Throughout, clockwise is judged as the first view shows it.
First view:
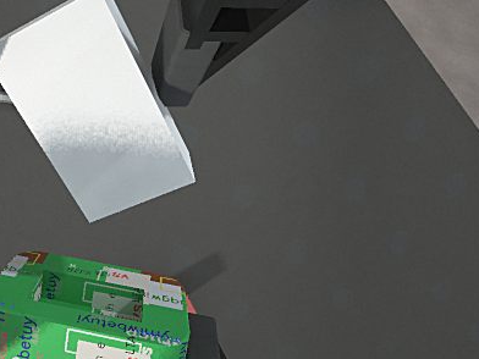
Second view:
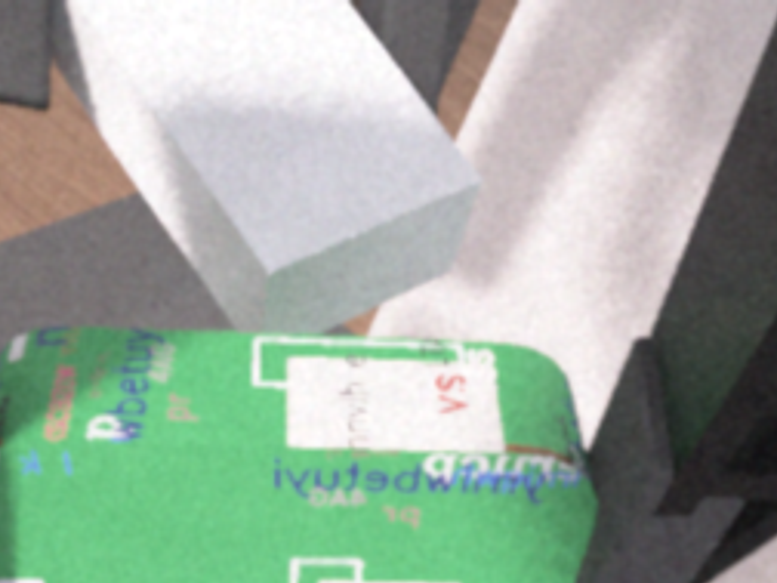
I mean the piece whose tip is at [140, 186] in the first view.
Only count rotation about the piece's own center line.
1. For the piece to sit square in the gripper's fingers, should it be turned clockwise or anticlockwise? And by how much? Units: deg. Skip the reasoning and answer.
9° anticlockwise
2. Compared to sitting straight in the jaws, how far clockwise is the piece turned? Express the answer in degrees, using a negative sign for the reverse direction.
+9
